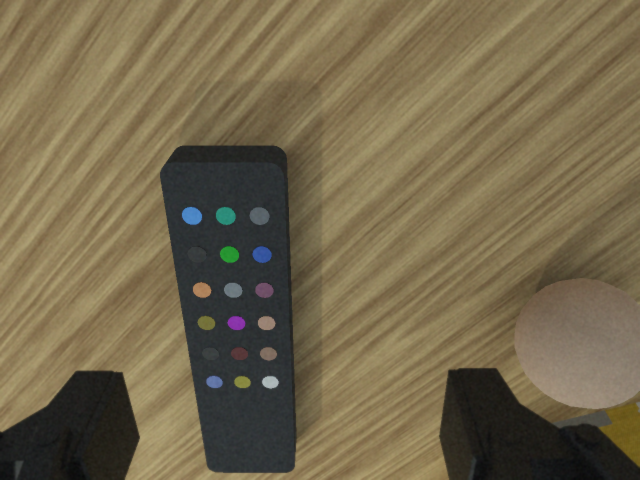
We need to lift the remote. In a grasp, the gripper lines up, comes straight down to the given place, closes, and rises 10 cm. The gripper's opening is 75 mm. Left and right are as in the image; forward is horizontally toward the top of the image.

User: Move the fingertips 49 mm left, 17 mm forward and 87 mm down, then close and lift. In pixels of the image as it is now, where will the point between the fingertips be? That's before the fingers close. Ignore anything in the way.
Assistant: (166, 191)

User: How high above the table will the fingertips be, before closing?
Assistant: 6 mm

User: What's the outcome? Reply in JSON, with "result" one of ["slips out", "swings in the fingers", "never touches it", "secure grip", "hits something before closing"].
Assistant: {"result": "hits something before closing"}
